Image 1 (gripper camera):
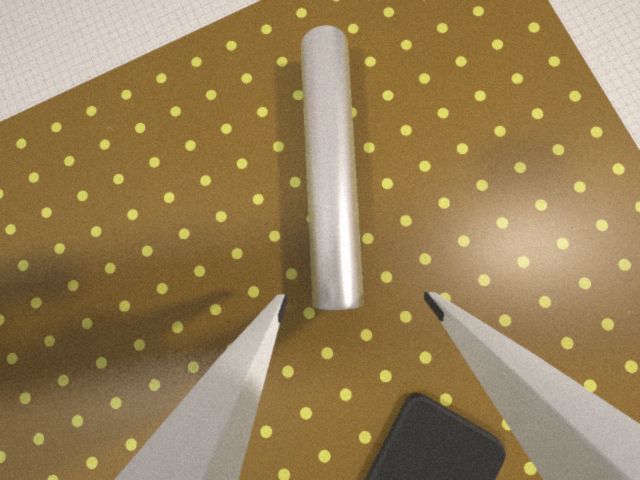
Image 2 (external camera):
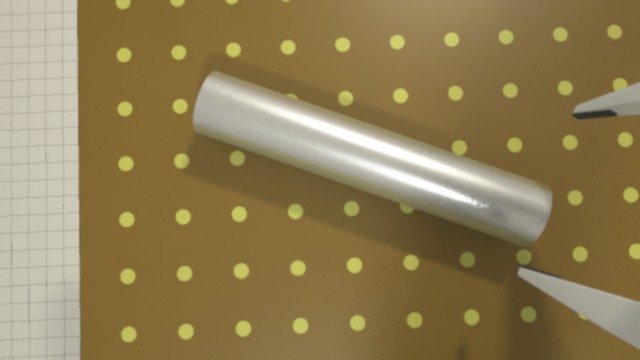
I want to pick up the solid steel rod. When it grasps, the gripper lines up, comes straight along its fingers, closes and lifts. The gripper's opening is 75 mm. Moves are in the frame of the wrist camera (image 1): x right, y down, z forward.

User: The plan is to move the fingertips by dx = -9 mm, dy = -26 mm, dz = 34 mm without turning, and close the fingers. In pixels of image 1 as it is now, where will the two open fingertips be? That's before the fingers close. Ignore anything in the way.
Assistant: [281, 248] and [389, 246]

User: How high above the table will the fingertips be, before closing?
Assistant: 18 mm

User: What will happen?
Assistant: It swings in the fingers, since they grip too far from its center of mass.

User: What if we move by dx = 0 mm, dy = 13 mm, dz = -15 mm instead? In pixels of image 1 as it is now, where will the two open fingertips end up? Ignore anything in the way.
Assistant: [283, 330] and [437, 329]

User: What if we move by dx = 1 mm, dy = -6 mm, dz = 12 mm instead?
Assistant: [291, 283] and [417, 281]
